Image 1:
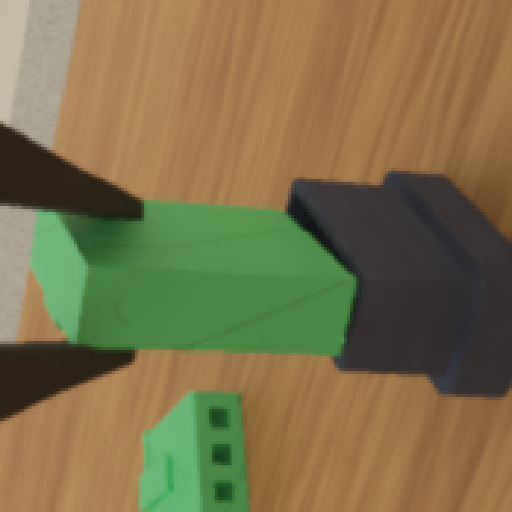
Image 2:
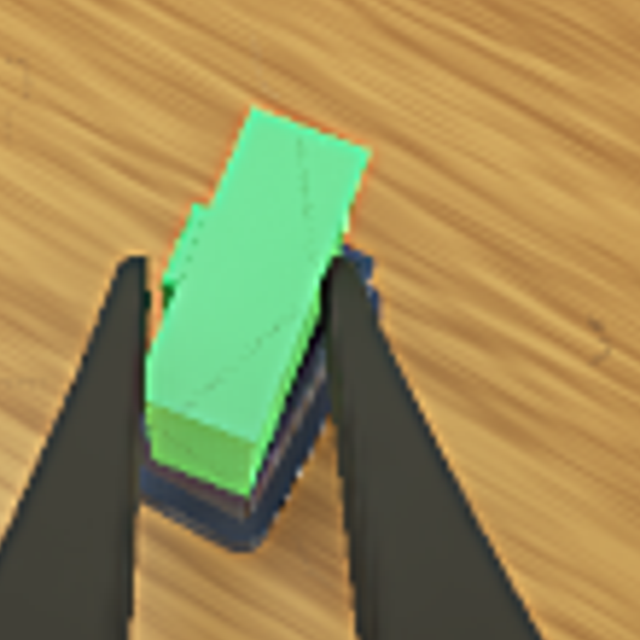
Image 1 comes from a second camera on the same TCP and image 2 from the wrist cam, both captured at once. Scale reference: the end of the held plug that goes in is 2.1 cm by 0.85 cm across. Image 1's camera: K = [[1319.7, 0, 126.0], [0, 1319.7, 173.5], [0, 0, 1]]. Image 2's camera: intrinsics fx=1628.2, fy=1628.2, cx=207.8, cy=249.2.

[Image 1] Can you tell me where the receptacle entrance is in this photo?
[313, 269]

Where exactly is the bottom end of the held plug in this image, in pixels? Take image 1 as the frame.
[310, 278]

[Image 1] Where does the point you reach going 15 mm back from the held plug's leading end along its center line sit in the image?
[181, 271]

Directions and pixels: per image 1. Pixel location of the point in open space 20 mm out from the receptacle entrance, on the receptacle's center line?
[140, 256]

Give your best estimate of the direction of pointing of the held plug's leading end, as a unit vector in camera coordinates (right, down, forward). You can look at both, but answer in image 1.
[0.95, 0.07, 0.29]

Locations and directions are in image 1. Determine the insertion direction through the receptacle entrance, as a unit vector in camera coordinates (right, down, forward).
[0.96, 0.09, 0.25]

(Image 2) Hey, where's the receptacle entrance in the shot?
[257, 343]

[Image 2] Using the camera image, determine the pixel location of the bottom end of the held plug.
[245, 365]

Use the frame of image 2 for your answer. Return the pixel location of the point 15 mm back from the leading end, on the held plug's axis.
[249, 320]

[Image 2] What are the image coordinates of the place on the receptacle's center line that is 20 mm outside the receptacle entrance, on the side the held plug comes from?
[269, 269]

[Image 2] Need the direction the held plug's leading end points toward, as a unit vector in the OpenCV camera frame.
[0.00, 0.30, 0.95]

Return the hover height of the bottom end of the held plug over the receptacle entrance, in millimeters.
1.3

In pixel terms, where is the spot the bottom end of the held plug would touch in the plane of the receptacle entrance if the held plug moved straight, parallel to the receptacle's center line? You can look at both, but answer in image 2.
[245, 369]

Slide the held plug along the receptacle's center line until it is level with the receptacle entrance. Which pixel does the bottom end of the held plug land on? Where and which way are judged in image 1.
[321, 279]

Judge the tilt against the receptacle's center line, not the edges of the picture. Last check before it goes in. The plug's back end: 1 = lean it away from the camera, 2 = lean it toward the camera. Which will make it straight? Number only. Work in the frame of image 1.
1

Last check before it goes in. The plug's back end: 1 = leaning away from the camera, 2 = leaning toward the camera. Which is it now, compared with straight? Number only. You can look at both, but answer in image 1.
2

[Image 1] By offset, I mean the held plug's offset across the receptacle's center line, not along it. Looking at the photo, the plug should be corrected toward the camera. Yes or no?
No

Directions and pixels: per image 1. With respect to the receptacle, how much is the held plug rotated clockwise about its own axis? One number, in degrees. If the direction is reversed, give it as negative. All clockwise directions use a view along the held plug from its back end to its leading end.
-7

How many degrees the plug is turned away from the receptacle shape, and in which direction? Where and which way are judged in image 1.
7° counterclockwise

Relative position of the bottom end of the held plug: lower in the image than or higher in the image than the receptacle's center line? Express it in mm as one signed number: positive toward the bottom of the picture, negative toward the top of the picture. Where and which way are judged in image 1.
1.0

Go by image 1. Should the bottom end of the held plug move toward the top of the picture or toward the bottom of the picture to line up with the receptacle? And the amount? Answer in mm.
1.0 mm up

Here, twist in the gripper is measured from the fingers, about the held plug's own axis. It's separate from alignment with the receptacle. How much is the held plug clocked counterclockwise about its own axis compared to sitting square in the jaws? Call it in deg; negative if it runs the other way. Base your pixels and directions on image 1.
-22

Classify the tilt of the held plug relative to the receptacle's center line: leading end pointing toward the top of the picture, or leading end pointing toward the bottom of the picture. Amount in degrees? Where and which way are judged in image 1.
1 degree up
